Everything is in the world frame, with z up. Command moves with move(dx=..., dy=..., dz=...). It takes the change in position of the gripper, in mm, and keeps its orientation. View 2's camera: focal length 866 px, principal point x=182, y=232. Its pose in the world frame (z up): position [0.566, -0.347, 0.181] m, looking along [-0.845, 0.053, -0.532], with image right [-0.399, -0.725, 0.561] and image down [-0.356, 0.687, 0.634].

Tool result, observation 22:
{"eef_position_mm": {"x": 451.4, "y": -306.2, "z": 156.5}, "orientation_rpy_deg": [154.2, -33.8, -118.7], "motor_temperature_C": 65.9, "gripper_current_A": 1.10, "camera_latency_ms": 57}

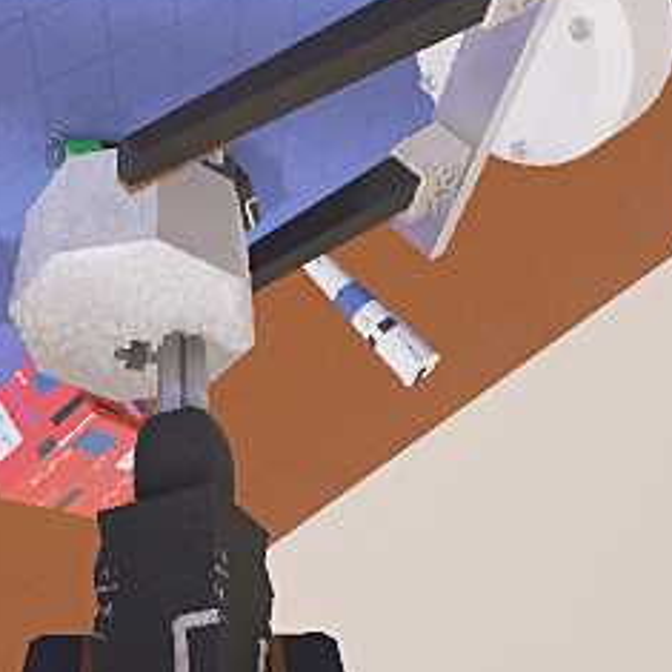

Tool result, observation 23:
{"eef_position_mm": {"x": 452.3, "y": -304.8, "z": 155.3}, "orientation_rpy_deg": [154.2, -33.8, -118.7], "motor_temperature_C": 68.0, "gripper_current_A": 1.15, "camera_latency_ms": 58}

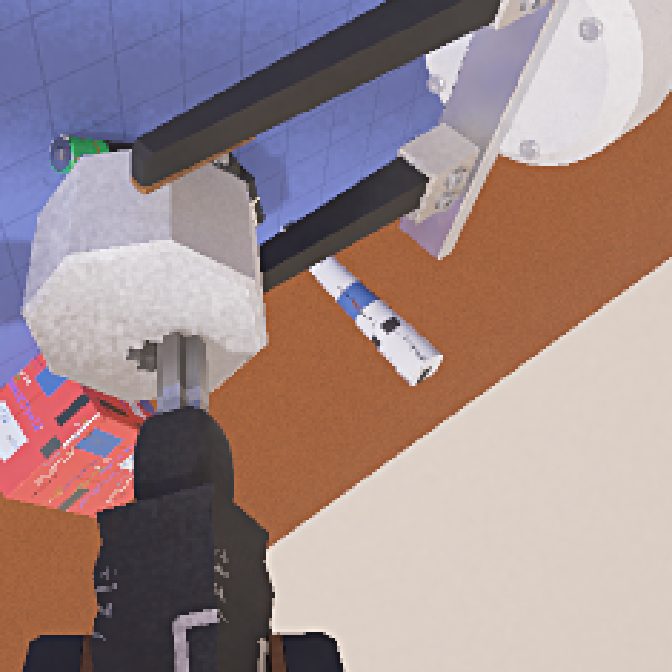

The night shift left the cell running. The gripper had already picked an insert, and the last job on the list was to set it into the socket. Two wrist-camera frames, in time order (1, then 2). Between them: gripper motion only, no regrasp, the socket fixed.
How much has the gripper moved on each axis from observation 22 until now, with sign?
{"x": 0.9, "y": 1.4, "z": -1.2}
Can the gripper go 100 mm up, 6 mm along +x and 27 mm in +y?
move(dx=6.0, dy=27.0, dz=100.0)
